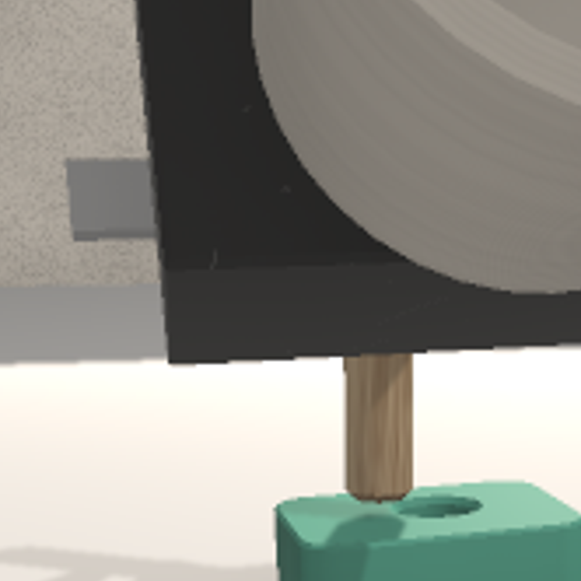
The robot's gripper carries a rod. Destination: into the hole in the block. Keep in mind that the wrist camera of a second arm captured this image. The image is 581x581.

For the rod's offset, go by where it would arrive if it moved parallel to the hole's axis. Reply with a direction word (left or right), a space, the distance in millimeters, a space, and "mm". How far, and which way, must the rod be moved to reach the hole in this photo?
right 12.5 mm
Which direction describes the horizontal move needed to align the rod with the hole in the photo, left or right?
Right
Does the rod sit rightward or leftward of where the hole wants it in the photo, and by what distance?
Leftward, 12.5 mm
